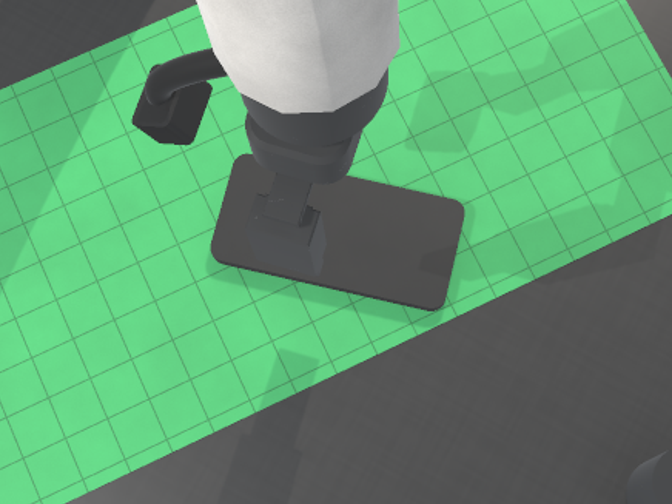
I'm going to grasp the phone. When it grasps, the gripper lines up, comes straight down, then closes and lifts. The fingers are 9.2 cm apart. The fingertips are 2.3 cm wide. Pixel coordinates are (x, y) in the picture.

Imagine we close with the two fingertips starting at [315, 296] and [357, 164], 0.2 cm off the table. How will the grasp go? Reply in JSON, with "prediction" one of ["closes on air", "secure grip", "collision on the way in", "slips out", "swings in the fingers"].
{"prediction": "secure grip"}
